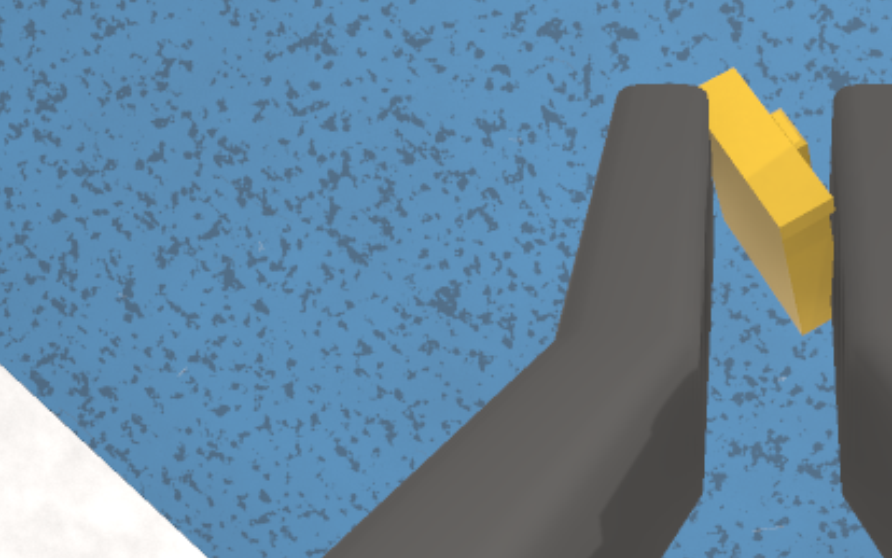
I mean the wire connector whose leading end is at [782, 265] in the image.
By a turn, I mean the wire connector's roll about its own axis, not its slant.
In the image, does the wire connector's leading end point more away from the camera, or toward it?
away
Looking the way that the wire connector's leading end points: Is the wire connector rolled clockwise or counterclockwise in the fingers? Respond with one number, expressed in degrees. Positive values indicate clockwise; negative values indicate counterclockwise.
-29.9
